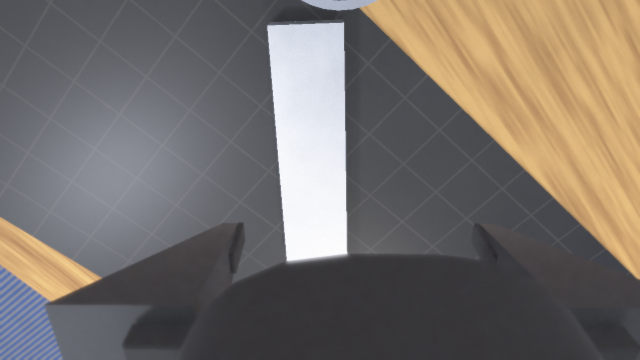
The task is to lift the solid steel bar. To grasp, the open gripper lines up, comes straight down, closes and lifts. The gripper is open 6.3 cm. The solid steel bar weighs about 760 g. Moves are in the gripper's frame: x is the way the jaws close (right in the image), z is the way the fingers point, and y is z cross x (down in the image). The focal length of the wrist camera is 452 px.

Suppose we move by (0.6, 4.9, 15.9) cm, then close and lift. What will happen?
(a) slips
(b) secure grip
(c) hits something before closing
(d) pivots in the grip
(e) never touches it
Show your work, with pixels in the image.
Open fingertips: (297, 160) and (396, 161)
Their height above the table: 0.3 cm
Way in: a finger hits the solid steel bar at (294, 163).
Answer: c

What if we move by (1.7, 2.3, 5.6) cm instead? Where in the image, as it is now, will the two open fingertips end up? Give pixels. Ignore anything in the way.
(312, 204) and (466, 205)

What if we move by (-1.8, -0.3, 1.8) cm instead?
(196, 191) and (399, 191)
